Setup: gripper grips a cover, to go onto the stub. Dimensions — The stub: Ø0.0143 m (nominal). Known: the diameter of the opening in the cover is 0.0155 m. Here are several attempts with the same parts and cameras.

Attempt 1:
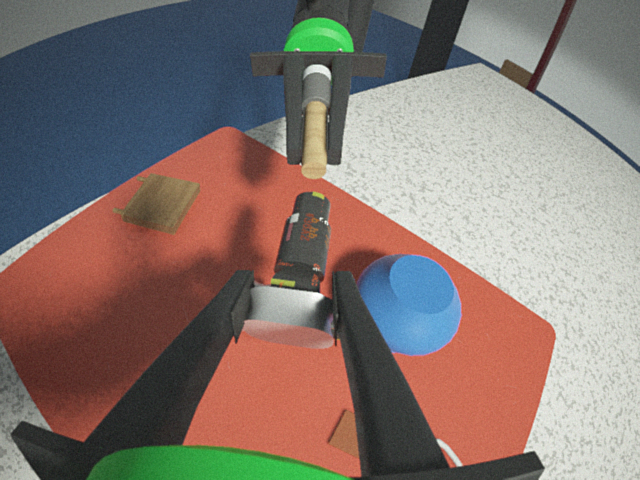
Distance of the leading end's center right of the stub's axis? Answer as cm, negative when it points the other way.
-0.01
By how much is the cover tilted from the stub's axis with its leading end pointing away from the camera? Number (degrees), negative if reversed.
+2
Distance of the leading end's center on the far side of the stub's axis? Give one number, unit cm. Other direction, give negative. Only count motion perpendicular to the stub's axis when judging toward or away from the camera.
-0.22

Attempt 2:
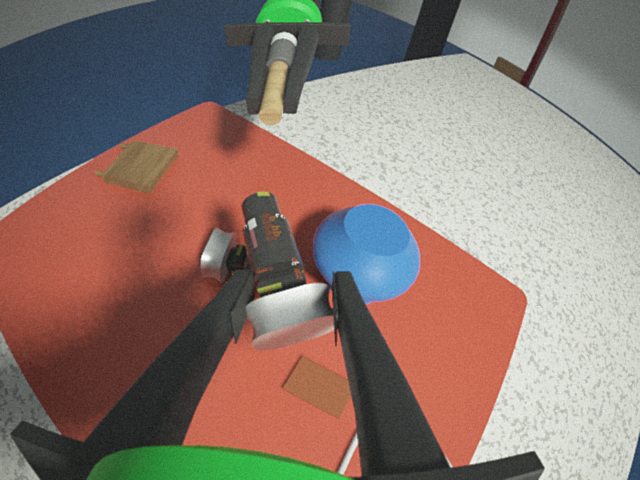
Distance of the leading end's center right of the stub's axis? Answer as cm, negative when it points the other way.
+0.13
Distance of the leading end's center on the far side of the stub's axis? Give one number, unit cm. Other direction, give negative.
+0.60

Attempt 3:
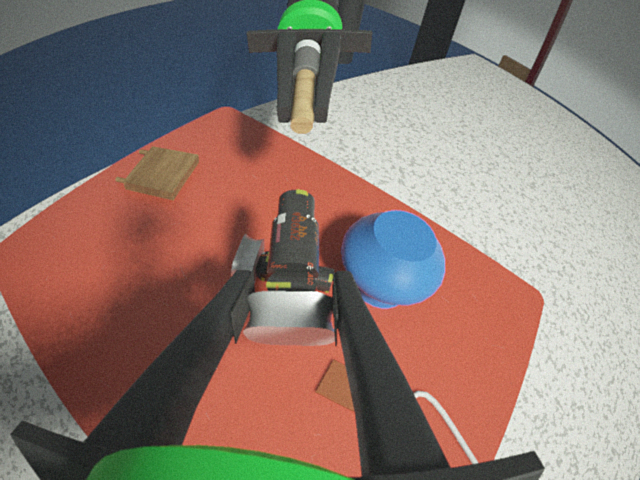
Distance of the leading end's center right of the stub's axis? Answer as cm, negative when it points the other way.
0.00
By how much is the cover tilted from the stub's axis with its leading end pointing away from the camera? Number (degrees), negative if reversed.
0
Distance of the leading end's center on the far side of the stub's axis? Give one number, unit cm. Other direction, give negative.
0.00

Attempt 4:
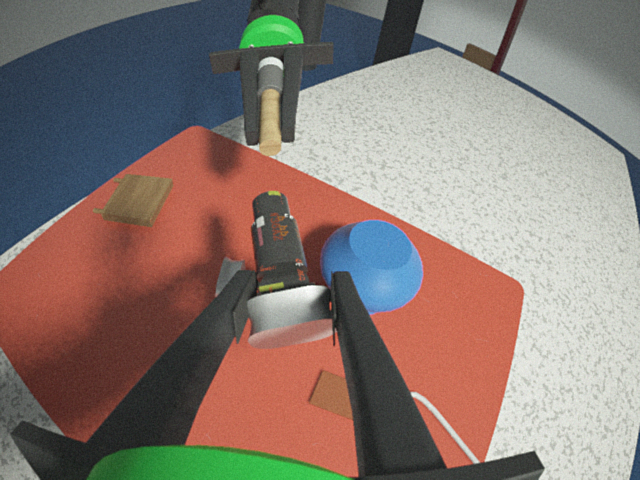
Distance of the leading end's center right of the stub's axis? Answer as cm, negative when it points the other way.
-0.08
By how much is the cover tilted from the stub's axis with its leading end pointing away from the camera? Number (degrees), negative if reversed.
+1
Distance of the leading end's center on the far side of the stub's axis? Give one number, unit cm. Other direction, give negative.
-1.09

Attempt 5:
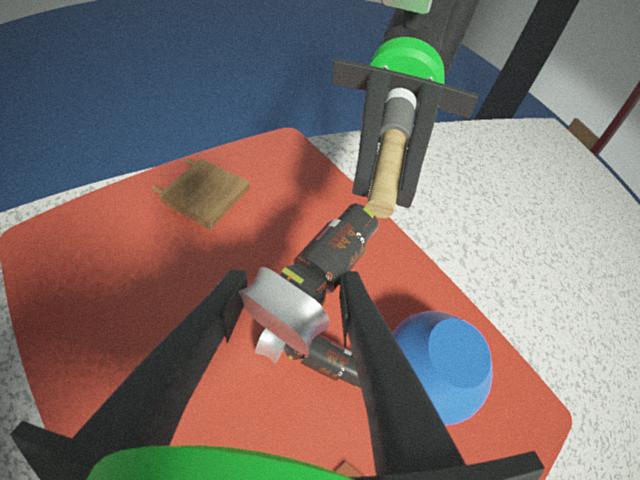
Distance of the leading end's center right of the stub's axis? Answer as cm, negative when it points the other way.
-0.73
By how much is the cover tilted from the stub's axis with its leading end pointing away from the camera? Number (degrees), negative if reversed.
+1
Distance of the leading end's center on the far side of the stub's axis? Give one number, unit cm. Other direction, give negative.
+0.54

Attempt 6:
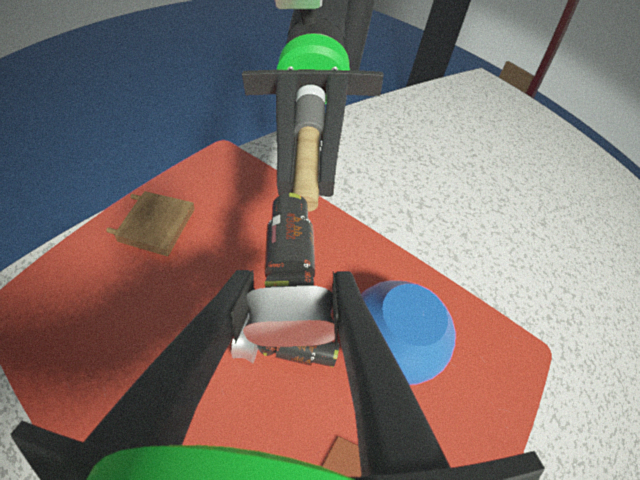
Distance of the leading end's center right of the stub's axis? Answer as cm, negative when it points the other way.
-0.81
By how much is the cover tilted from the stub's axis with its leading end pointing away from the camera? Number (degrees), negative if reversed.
+5
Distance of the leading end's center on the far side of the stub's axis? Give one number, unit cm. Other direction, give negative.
-0.64

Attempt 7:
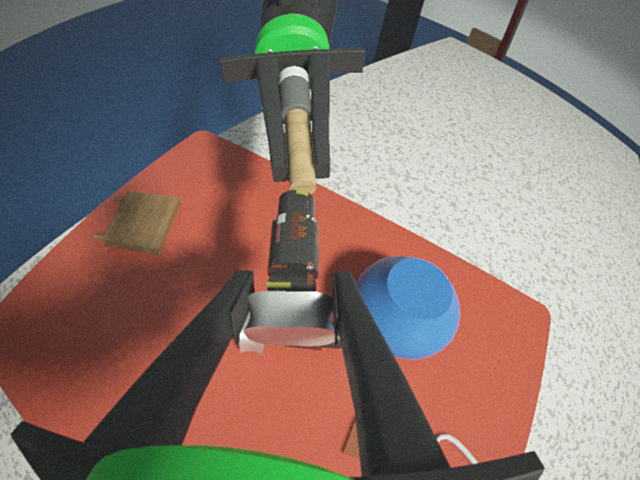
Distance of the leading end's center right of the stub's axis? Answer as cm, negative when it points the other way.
-0.38
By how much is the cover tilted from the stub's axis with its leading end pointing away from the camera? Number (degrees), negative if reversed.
+3
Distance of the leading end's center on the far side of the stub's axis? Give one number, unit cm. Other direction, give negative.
-0.29

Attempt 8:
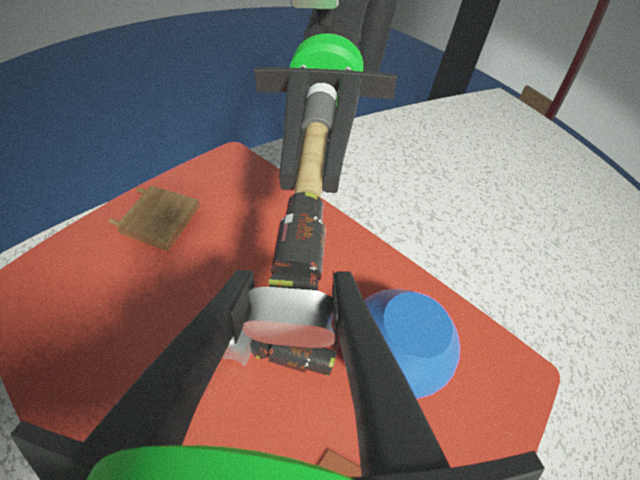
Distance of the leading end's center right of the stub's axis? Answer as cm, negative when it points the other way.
-0.03
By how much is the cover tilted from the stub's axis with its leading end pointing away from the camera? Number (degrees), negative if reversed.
0
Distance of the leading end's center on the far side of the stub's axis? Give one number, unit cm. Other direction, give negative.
+0.01
